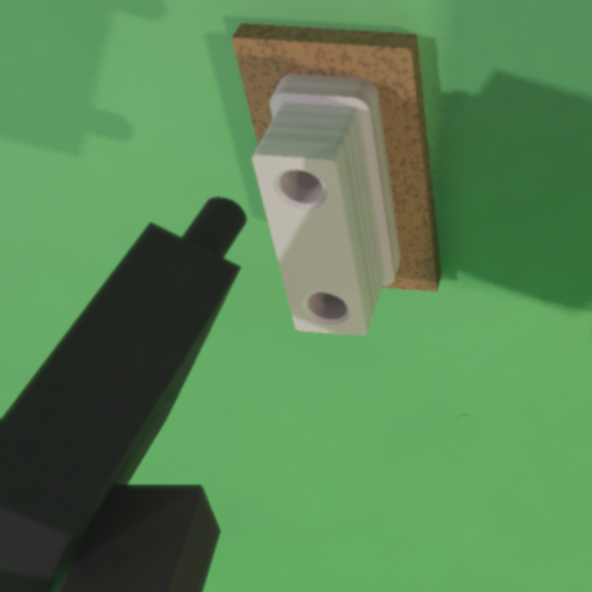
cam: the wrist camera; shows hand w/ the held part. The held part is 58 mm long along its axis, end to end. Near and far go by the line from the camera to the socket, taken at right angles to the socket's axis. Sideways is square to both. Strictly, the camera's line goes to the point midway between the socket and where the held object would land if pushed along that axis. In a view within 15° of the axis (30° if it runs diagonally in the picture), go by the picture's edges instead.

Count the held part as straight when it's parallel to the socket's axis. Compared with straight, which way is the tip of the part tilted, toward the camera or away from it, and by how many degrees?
Toward the camera, 3°
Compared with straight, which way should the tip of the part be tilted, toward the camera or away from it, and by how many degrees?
Away from the camera, 3°
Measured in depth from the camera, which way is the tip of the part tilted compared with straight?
Toward the camera
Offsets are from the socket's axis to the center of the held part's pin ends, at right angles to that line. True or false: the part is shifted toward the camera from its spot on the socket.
True
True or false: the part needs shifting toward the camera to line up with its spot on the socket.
False
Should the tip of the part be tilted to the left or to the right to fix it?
The tip should be tilted to the left.
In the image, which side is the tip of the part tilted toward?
Right
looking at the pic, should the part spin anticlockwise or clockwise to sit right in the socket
anticlockwise
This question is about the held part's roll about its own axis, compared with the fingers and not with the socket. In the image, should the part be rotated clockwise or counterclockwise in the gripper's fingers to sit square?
counterclockwise
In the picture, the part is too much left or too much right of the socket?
Too much left
